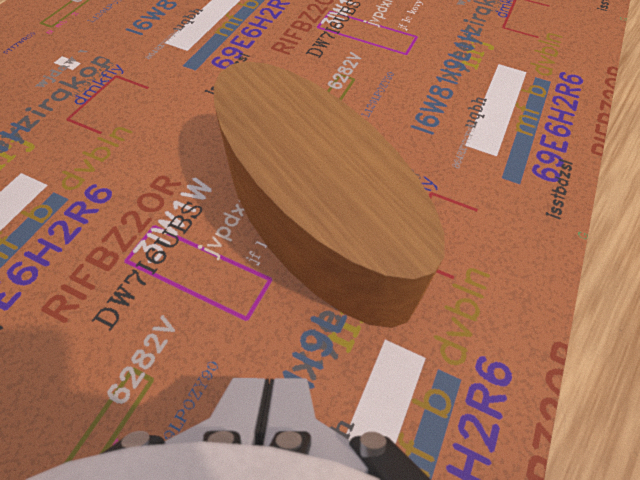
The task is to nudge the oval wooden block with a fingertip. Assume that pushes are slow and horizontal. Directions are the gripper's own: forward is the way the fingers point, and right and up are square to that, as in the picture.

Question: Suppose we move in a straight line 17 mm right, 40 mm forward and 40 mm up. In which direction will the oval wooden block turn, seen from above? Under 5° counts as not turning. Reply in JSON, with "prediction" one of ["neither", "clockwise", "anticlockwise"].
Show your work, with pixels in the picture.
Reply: The push goes from (270, 406) to (334, 213).
In the picture, it goes mostly up.
The center of mass is at (315, 188). Projected to the push's height, it's at (316, 166).
The push's line passes right of the center of mass.
Pushing up, right of the center of mass, turns it counterclockwise.
Answer: {"prediction": "anticlockwise"}

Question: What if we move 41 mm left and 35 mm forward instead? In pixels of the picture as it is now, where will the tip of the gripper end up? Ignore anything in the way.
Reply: (153, 339)
